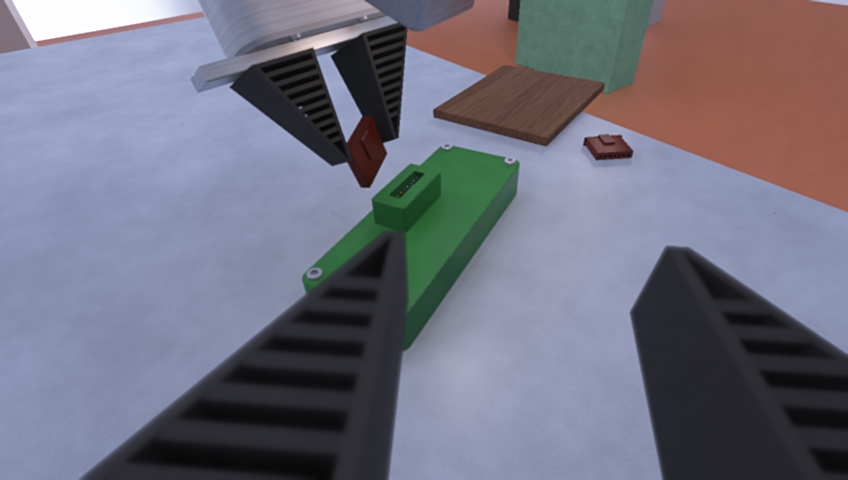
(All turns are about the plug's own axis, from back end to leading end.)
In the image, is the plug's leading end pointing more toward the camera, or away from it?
Away
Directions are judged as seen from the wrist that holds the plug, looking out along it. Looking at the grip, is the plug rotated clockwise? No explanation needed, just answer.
No
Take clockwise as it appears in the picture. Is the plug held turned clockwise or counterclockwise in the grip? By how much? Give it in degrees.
Counterclockwise, 24 degrees
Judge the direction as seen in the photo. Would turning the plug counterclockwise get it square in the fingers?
No
